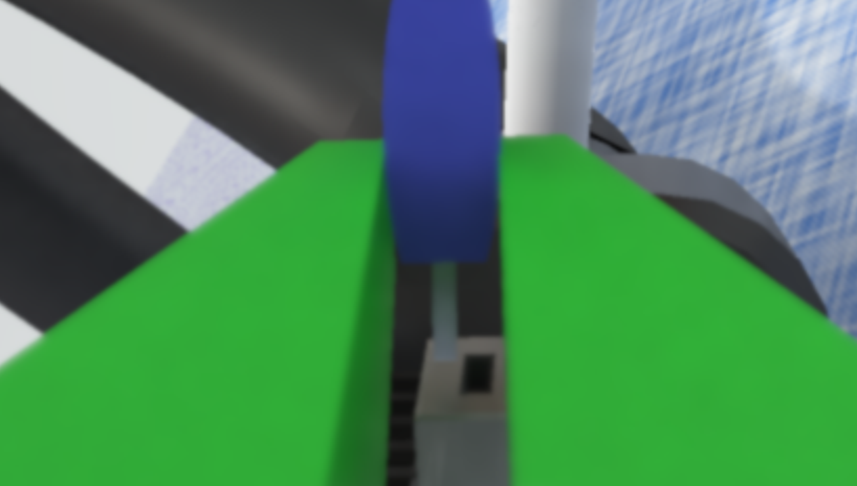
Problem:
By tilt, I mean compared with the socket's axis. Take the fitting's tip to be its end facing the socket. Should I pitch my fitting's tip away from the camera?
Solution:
Yes.

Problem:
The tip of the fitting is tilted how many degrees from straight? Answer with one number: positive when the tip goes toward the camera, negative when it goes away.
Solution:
+13.5°

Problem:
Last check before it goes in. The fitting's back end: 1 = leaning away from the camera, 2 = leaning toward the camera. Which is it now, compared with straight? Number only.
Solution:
1

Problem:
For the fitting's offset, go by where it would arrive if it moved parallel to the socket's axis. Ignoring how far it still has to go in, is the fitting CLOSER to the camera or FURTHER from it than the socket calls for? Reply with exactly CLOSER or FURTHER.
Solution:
CLOSER

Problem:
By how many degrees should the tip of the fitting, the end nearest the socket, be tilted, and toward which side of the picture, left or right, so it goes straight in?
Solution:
2.6° to the right

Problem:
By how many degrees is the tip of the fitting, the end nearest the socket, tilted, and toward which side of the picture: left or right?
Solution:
2.6° to the left

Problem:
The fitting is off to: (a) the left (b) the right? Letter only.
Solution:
a

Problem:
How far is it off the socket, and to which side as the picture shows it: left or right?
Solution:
2.4 mm to the left

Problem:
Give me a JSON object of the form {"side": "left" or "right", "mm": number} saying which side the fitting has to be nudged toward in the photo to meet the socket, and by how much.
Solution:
{"side": "right", "mm": 2.4}
